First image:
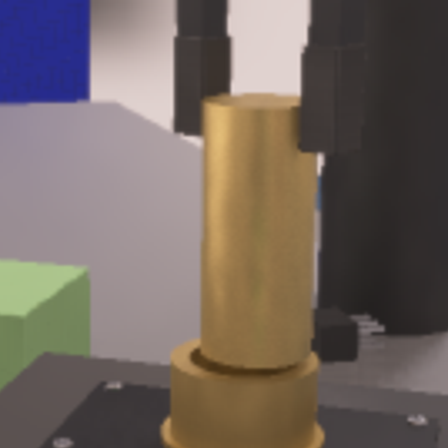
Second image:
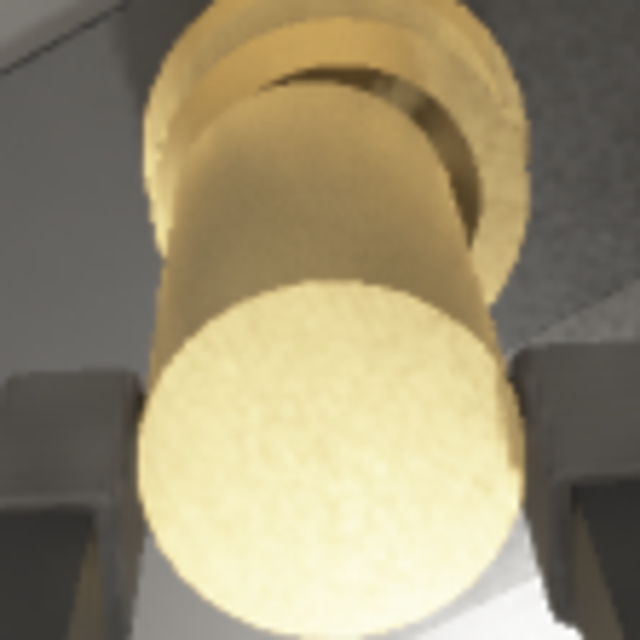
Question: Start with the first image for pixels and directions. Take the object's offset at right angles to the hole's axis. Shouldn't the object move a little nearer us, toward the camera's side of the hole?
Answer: No

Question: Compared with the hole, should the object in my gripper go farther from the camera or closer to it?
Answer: It should go farther from the camera.

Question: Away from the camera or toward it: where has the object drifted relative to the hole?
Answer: Toward it

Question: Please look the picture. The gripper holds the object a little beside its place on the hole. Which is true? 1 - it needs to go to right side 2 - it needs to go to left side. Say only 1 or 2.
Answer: 2

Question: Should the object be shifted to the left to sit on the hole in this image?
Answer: Yes

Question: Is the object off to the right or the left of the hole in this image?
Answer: The right
